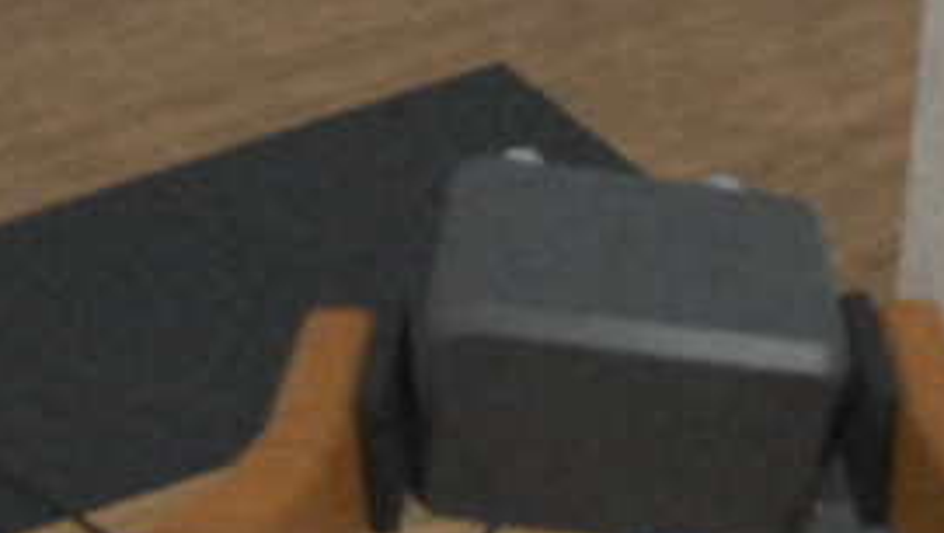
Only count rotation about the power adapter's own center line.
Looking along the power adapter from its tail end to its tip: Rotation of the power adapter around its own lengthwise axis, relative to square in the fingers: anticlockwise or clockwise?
clockwise
